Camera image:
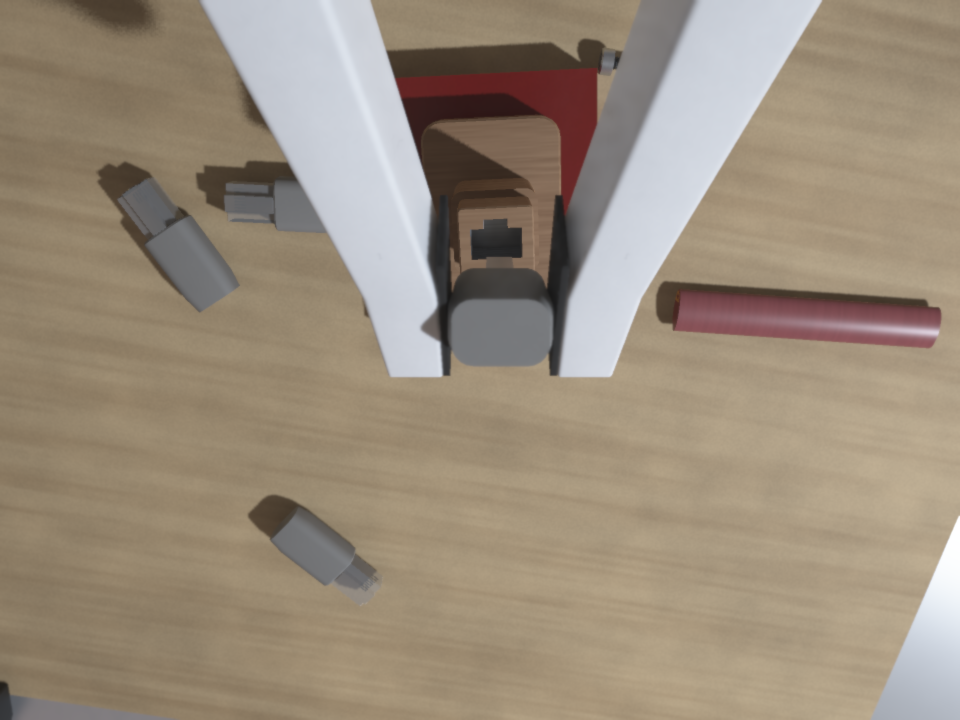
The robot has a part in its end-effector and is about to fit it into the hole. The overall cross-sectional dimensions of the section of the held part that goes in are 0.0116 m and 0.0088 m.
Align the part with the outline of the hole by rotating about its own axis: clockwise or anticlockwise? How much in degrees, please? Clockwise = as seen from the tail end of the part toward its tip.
anticlockwise, 3°
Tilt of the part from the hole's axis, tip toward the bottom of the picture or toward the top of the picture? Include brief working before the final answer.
Tip at (499, 284)
30 mm back along its center line: (500, 316)
If it were straight, that would be at (502, 327)
The difference has a component of 10.7 px toward the top of the picture
At about 5.91 px/mm, that's 10.7 / 5.91 = 1.8 mm
Its tail end leans asin(1.8 / 30) = 3° that way, so its tip points toward the bottom of the picture
Final answer: down
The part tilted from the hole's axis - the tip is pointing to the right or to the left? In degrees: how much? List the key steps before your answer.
Tip at (499, 284)
30 mm back along its center line: (500, 316)
If it were straight, that would be at (502, 327)
The difference has a component of 2.1 px to the left
At about 6.14 px/mm, that's 2.1 / 6.14 = 0.3 mm
Its tail end leans asin(0.3 / 30) = 1° that way, so its tip points to the right
Final answer: right, 1°
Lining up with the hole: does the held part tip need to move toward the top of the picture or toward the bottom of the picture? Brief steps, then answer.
Tip at (499, 284), hole at (496, 243)
Gap along the axis ≈ 33.6 mm
Pushed straight in, it lands at (496, 251)
Its miss has a component of 7.9 px toward the bottom of the picture
Scale that way ≈ 4.15 px/mm
Offset = 7.9 / 4.15 = 1.9 mm
Final answer: up
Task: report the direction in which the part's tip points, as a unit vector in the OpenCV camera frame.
[0.01, -0.27, 0.96]
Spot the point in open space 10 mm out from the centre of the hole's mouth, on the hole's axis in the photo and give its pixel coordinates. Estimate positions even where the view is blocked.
(497, 251)
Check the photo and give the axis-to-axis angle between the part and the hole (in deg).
4°
